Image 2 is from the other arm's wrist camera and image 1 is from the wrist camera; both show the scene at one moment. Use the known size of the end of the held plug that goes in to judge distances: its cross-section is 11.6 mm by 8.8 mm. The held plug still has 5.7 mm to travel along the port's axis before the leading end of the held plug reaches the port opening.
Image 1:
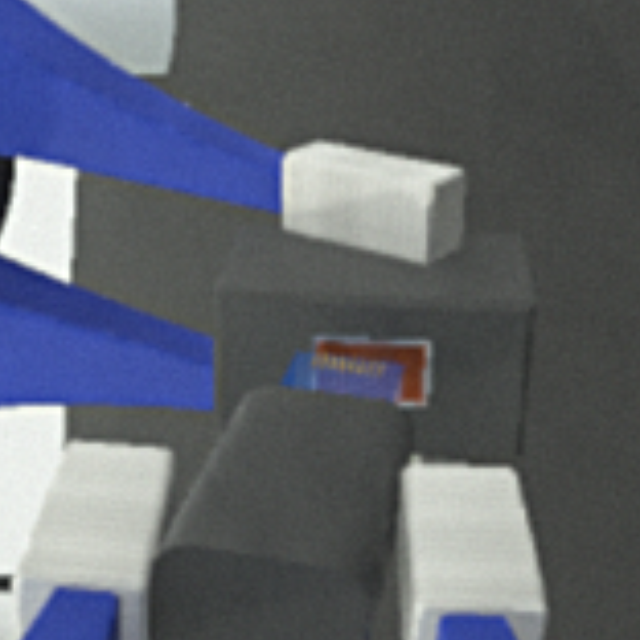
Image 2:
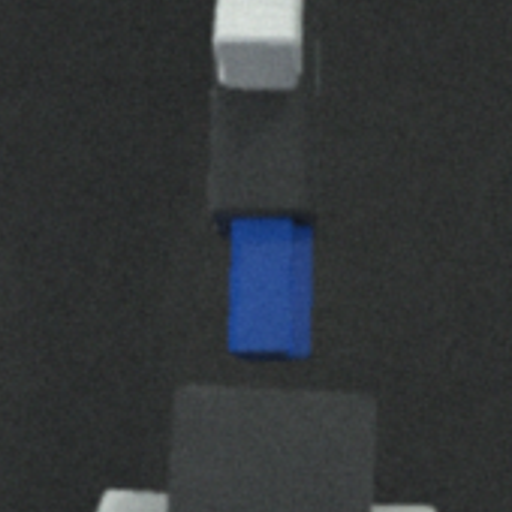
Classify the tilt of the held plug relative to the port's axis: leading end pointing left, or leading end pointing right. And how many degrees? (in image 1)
right, 6°
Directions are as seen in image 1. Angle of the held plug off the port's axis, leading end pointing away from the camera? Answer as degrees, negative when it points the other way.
1
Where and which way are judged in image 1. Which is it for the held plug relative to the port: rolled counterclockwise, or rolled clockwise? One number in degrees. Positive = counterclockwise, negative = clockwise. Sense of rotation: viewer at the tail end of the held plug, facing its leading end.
-2
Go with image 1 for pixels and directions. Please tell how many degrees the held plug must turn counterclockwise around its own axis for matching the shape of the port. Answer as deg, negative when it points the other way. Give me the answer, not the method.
2
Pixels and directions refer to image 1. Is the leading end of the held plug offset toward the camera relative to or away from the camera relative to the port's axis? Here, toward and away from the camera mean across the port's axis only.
toward
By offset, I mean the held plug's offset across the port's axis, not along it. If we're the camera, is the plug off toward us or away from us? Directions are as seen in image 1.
toward us
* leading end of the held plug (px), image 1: [348, 385]
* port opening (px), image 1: [370, 372]
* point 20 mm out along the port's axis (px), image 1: [363, 456]
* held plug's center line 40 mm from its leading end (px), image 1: [272, 579]
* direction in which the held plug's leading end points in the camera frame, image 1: [0.23, -0.22, 0.95]
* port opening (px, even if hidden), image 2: [267, 409]
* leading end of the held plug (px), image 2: [261, 357]
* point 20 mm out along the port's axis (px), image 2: [275, 244]
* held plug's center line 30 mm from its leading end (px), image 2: [267, 107]
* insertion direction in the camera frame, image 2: [-0.07, 0.96, -0.28]
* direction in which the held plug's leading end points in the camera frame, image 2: [-0.04, 0.98, -0.19]
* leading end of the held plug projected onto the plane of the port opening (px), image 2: [258, 406]
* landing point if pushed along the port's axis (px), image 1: [351, 363]
